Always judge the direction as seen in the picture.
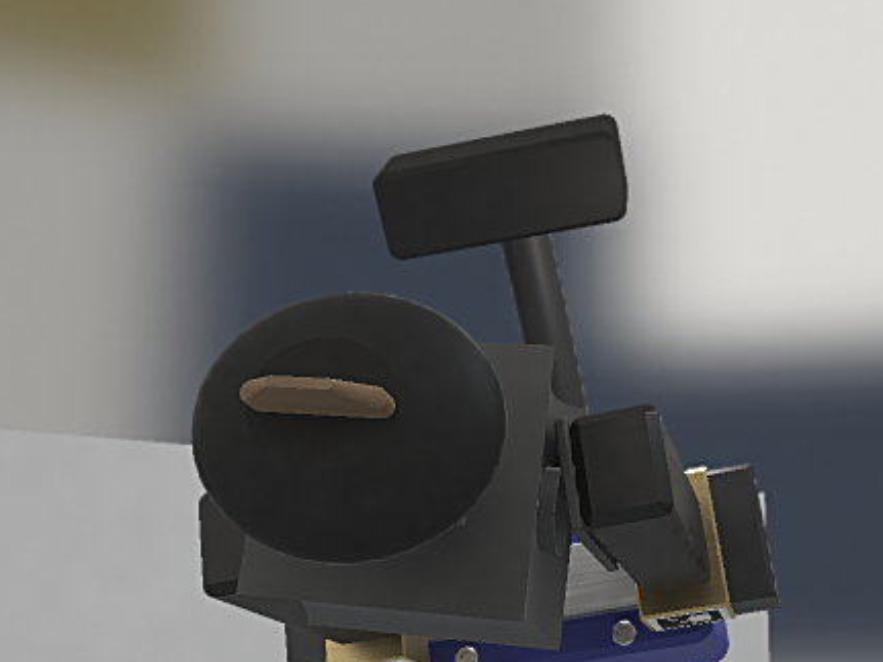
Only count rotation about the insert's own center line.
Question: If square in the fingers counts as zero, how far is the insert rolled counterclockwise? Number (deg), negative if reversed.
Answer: -14
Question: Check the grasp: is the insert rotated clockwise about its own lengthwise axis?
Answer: Yes
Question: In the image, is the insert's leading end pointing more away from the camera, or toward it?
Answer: Toward
